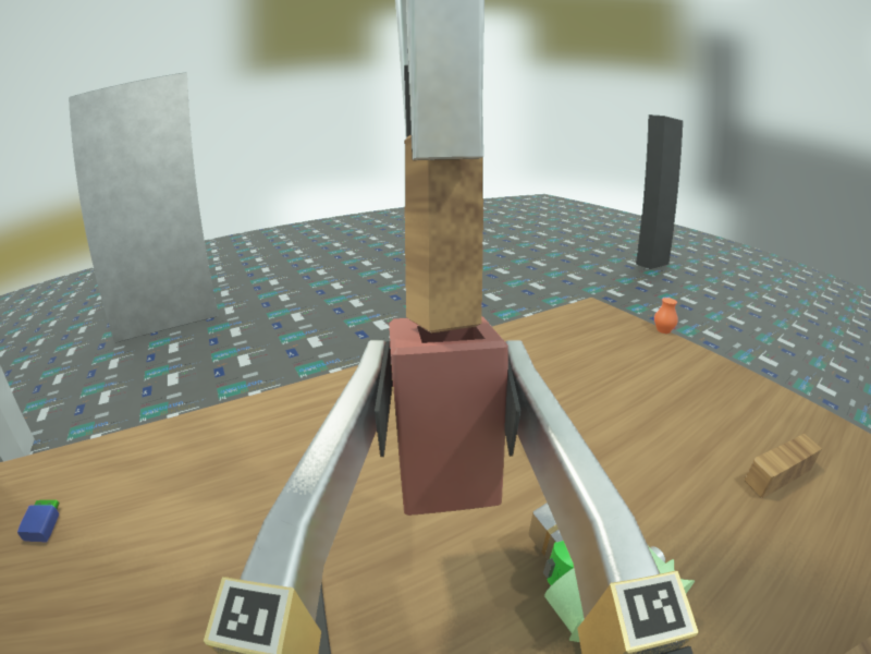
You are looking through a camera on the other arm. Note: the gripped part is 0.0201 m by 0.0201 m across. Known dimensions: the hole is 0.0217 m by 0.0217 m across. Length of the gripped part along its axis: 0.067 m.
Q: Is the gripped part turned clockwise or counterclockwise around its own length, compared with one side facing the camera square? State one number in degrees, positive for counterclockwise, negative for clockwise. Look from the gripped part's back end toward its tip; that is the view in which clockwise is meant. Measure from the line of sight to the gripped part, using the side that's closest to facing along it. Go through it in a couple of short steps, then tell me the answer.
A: Across its tip, its midline runs from [420, 326] to [464, 320]
Square to the camera, that would run from [418, 323] to [467, 323]
So it's rolled about 27° counterclockwise
Answer: 27
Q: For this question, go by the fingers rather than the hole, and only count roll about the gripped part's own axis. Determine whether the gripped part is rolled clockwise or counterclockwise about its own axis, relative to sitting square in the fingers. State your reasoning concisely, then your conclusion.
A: Across its tip, its midline runs from [420, 326] to [464, 320]
Square in the fingers, that would run from [418, 324] to [467, 322]
So it's rolled about 19° counterclockwise
Answer: Counterclockwise
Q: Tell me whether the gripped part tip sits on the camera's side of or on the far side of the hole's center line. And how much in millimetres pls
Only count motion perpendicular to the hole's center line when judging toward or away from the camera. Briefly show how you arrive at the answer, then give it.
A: Tip at [442, 323], hole at [449, 332]
Gap along the axis ≈ 2.8 mm
Pushed straight in, it lands at [443, 330]
Its miss has a component of 1.2 px away from the camera
Scale that way ≈ 0.8 px/mm
Offset = 1.2 / 0.8 = 1.5 mm
Answer: 1.5 mm to the far side
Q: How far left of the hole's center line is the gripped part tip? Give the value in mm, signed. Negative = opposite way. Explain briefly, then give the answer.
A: Tip at [442, 323], hole at [449, 332]
Gap along the axis ≈ 2.8 mm
Pushed straight in, it lands at [443, 330]
Its miss has a component of 6.1 px left
Scale that way ≈ 2.78 px/mm
Offset = 6.1 / 2.78 = 2.2 mm
Answer: 2.2
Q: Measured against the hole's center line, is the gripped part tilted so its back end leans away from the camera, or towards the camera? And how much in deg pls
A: 1 deg away
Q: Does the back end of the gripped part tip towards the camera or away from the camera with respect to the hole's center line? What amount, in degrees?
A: 1 deg away
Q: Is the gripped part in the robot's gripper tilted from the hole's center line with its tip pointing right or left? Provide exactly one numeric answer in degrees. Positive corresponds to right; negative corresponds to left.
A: -2
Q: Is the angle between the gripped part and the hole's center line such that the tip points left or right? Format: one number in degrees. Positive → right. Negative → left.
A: -2
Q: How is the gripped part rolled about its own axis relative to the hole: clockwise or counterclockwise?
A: Counterclockwise
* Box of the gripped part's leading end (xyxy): [410, 315, 476, 332]
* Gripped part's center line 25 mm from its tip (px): [442, 254]
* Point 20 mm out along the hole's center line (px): [447, 276]
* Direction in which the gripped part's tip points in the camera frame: [0.00, 0.96, 0.27]
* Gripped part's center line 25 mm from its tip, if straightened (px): [440, 254]
